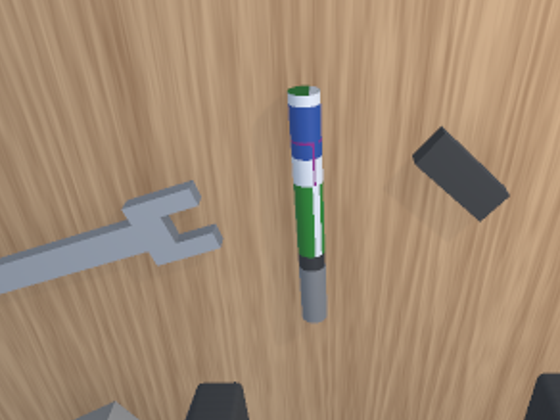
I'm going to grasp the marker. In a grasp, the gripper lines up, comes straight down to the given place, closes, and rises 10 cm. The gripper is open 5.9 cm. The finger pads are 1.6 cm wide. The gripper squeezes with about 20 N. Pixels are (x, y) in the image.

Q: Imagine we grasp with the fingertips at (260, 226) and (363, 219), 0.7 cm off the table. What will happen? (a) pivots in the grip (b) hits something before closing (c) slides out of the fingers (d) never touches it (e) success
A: e
